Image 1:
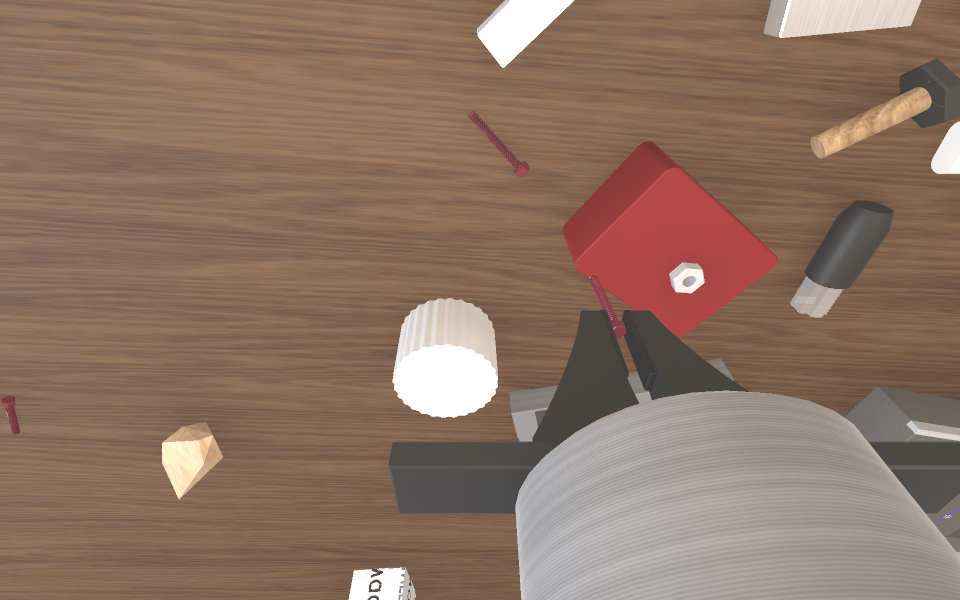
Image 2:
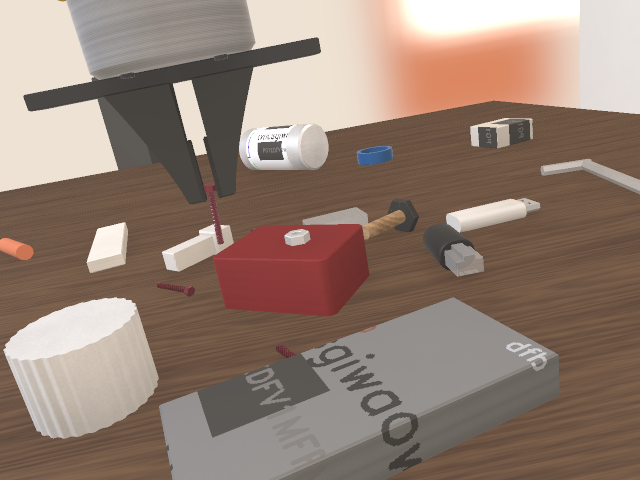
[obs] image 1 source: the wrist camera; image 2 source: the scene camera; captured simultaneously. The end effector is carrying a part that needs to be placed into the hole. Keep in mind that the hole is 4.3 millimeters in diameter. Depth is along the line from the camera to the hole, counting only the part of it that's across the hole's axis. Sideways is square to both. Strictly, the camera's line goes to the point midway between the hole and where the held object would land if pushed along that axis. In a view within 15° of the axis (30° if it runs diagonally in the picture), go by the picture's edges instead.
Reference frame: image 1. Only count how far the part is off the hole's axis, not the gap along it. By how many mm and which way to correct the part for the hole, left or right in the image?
25.8 mm right

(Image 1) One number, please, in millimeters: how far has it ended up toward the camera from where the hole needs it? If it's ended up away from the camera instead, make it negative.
+20.9 mm

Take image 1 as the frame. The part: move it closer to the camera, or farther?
Farther

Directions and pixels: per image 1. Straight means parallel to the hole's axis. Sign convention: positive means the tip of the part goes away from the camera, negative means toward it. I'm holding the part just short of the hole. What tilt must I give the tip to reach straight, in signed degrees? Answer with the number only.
3

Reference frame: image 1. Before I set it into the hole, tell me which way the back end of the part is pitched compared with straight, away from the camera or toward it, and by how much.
Away from the camera by 3°

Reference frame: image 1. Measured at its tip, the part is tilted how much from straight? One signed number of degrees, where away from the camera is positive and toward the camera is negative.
-3°
